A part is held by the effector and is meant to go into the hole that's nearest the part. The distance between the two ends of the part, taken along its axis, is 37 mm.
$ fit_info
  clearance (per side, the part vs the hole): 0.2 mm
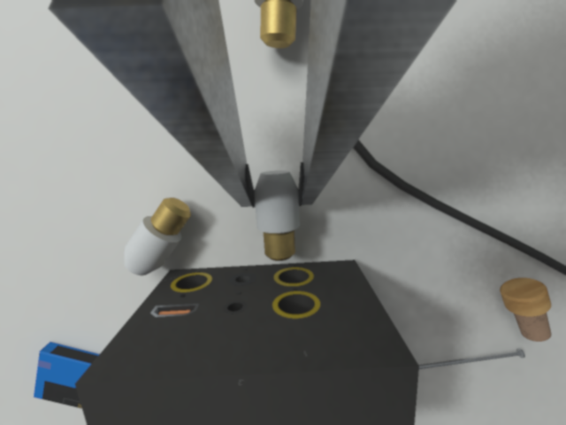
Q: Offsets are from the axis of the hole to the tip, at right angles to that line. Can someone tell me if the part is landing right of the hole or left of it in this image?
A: It's landing left of it.
